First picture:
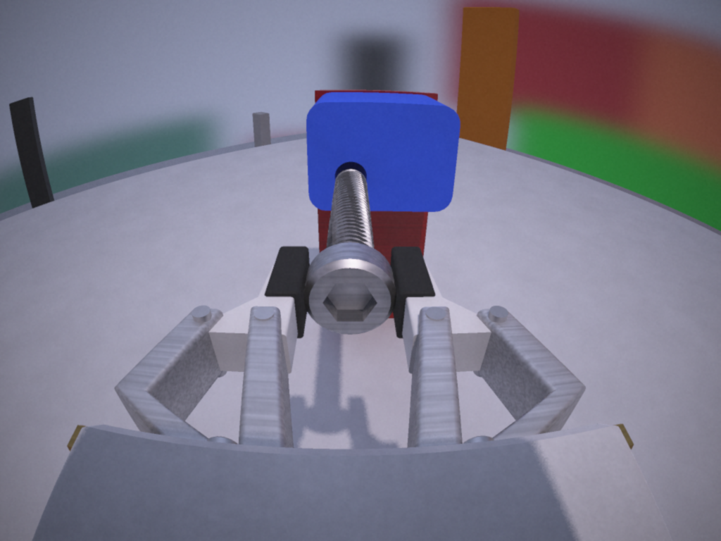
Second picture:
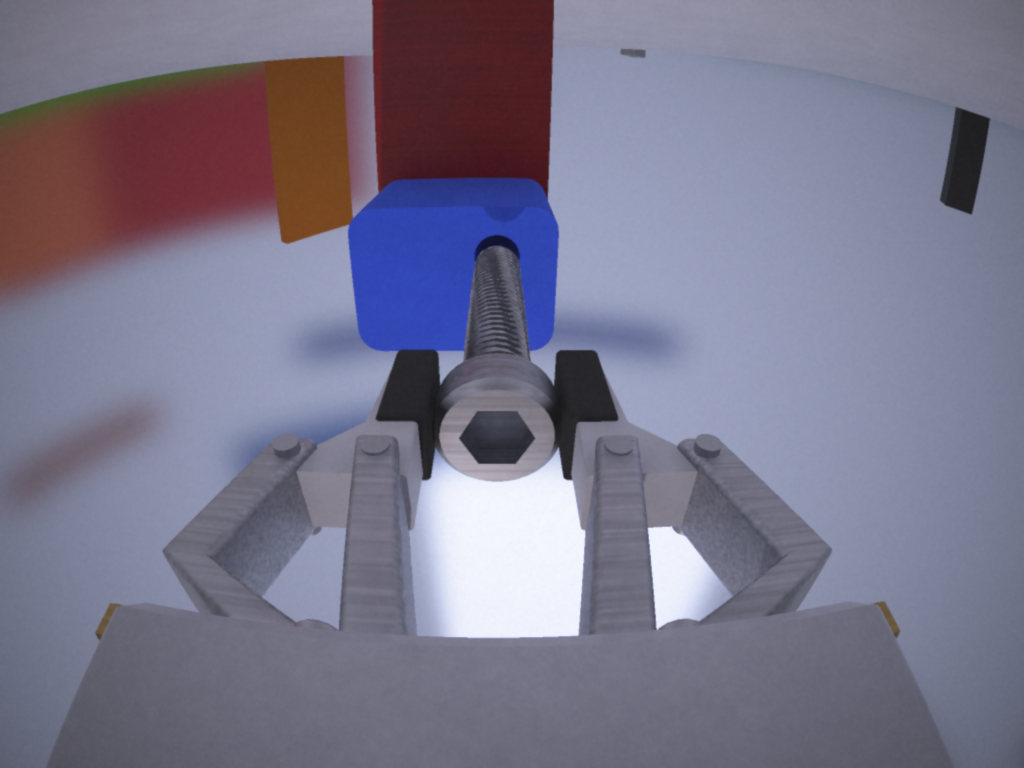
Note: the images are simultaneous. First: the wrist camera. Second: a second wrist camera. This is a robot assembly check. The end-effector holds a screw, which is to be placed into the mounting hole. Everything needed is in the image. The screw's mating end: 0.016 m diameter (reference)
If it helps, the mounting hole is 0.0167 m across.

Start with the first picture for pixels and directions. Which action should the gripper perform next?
It's lined up and straight, so slide it straight in.
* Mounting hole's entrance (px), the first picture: [350, 177]
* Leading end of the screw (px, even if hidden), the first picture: [350, 183]
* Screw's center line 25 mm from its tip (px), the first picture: [350, 202]
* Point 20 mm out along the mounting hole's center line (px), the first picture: [350, 189]
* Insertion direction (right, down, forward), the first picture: [-0.02, -0.52, 0.85]
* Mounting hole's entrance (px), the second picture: [497, 256]
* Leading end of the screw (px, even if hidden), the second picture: [497, 266]
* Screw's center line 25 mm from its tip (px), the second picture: [496, 293]
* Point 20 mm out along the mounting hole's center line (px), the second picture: [496, 275]
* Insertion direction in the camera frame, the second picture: [-0.02, -0.52, 0.85]
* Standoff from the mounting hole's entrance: 11 mm
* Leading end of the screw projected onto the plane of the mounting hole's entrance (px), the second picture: [497, 256]
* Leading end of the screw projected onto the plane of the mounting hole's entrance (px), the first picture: [350, 177]

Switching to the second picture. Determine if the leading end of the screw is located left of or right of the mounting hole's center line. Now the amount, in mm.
0 mm
